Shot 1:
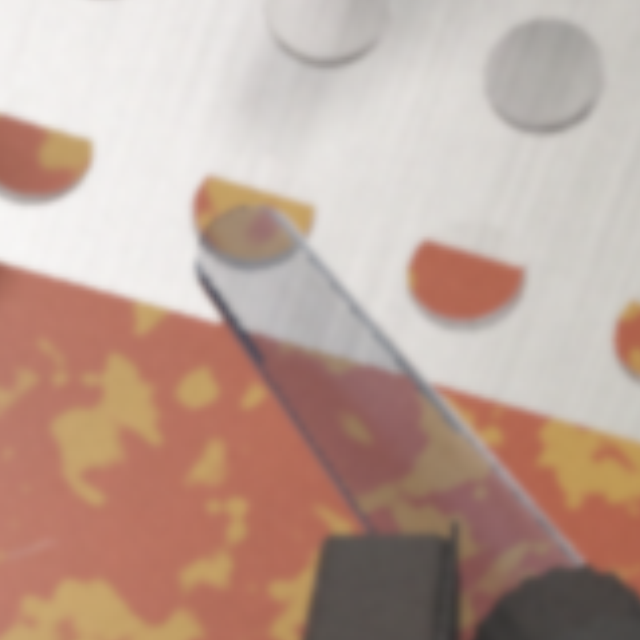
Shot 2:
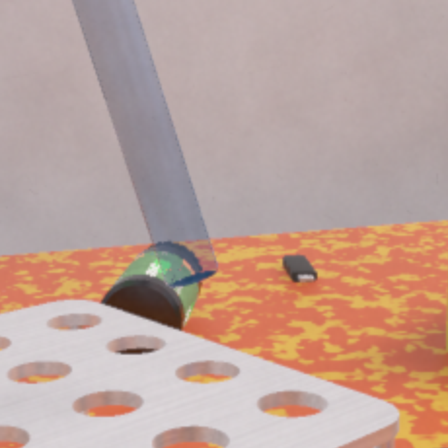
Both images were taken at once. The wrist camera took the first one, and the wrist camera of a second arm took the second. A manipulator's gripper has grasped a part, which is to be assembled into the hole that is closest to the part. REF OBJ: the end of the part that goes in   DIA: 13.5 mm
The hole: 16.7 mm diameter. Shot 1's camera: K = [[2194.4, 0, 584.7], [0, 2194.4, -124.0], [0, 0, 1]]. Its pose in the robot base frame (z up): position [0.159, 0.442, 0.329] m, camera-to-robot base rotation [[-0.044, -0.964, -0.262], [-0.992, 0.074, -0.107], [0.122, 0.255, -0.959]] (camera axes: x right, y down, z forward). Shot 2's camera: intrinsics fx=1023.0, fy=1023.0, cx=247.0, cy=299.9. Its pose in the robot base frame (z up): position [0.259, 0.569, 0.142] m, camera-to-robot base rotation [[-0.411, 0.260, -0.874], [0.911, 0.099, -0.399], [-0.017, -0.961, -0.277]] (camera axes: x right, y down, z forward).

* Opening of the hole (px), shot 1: (253, 213)
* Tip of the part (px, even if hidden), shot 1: (246, 255)
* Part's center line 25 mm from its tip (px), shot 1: (300, 326)
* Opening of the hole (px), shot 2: (207, 371)
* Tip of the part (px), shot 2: (193, 279)
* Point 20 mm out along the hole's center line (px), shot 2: (205, 295)
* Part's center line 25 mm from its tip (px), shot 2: (161, 180)
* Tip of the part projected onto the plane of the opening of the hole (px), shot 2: (196, 378)
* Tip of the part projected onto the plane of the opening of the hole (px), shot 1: (251, 174)
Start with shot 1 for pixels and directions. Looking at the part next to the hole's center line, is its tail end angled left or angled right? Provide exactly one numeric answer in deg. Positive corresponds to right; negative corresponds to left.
+15
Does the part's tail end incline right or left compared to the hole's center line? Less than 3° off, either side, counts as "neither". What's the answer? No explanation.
Right
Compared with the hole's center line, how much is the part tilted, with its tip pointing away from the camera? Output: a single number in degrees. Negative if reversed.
+6
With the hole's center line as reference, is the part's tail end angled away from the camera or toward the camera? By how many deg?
6° toward
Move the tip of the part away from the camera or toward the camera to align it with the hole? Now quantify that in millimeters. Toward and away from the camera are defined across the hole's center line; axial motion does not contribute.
6 mm away
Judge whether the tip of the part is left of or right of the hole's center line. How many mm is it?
1 mm left
